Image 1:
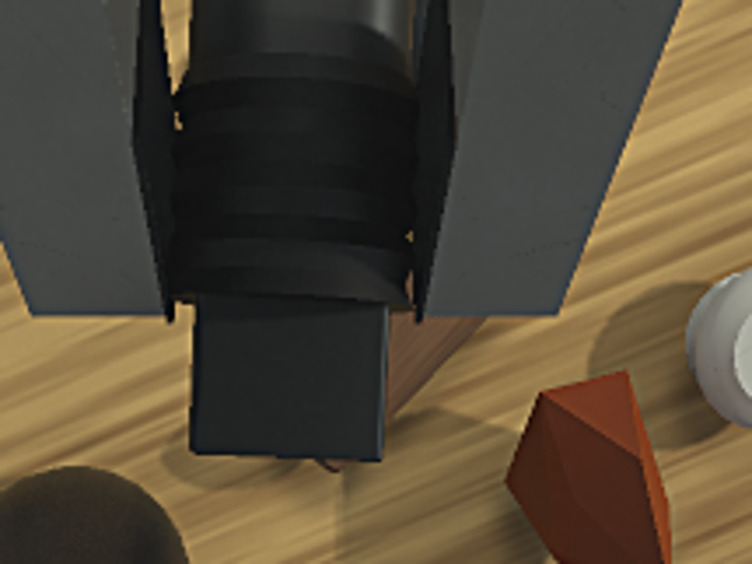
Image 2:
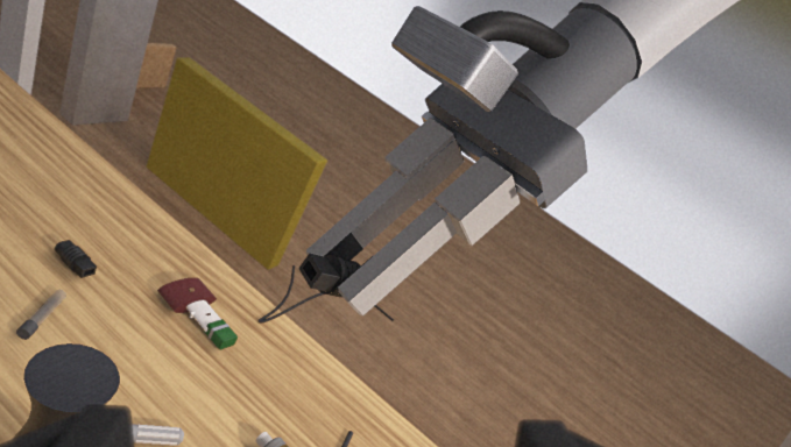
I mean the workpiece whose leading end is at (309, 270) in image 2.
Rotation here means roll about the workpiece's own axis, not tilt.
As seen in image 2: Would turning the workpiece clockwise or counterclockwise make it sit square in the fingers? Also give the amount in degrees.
Counterclockwise, 6°
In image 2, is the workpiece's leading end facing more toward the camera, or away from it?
Toward
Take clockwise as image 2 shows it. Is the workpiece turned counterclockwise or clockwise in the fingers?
Clockwise
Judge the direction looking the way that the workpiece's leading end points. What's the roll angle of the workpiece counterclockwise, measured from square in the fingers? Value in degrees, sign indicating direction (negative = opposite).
6
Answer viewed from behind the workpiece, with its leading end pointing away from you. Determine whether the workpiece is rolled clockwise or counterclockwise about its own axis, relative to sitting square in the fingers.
Counterclockwise
